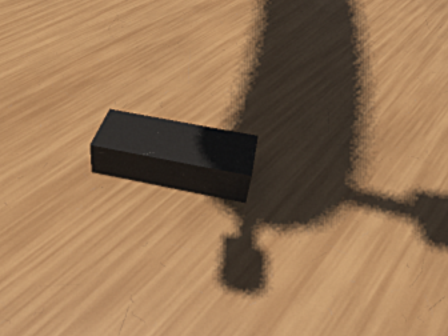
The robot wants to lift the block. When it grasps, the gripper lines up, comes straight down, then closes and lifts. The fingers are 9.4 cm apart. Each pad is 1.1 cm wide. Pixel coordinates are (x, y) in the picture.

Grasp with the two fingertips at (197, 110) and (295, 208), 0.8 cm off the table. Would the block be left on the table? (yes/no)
yes
